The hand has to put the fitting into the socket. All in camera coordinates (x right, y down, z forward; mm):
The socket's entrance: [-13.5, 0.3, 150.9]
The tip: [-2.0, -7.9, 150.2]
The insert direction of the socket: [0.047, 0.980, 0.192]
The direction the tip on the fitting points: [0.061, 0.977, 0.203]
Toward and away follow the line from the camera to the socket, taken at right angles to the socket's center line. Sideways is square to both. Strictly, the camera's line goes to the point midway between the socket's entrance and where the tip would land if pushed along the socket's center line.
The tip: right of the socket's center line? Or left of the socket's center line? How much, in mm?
11.9 mm right
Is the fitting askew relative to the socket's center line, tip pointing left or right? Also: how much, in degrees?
1° right
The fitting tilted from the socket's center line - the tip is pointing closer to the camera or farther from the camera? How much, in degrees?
1° farther
